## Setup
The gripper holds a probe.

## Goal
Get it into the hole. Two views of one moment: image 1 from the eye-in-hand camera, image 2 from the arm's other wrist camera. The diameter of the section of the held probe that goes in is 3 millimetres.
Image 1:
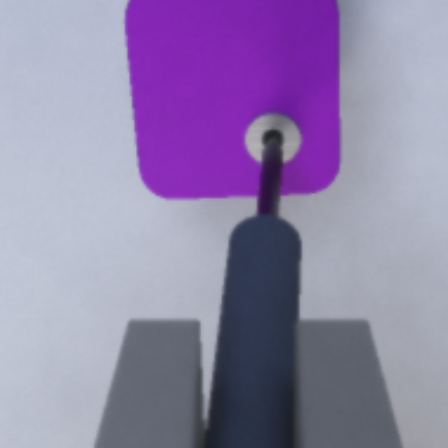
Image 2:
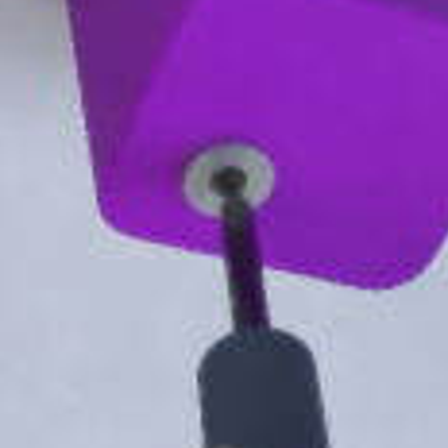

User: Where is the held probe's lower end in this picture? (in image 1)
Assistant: (273, 137)
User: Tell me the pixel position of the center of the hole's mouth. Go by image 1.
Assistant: (272, 139)
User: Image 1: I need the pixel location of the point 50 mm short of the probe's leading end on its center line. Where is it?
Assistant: (254, 373)
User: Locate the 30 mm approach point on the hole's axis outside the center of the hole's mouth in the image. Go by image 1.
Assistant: (277, 237)
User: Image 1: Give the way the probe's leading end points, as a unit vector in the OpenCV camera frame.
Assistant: [0.06, -0.66, 0.75]
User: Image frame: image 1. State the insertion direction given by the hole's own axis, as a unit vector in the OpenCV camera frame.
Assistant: [0.00, -0.56, 0.83]
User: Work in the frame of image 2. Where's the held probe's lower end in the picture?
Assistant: (233, 185)
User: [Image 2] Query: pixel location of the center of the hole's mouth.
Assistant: (229, 181)
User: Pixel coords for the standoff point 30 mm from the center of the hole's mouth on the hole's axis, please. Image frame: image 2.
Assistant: (290, 428)
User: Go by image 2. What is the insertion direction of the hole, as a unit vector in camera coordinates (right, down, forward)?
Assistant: [-0.18, -0.76, 0.63]
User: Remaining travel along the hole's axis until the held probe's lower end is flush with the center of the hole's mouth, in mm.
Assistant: 0 mm
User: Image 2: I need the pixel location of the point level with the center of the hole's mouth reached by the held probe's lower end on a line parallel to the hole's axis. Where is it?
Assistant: (233, 183)
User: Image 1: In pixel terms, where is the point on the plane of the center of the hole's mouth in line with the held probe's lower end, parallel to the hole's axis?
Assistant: (273, 136)
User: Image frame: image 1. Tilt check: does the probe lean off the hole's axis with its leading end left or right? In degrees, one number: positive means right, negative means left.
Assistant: 4
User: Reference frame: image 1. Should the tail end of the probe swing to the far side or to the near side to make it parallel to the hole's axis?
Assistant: Near side
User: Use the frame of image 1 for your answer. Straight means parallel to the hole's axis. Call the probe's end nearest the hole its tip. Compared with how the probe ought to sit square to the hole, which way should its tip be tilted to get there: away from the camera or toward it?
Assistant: Away from the camera
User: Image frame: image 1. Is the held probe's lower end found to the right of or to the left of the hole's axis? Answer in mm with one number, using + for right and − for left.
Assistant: 0
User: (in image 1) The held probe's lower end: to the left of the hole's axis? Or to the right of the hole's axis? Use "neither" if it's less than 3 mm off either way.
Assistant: neither
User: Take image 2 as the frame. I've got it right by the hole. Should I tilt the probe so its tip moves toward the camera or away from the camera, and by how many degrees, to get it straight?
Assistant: Tip toward the camera, 7°
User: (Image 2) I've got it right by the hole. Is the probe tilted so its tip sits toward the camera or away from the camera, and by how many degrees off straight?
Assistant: Tip away from the camera, 7°
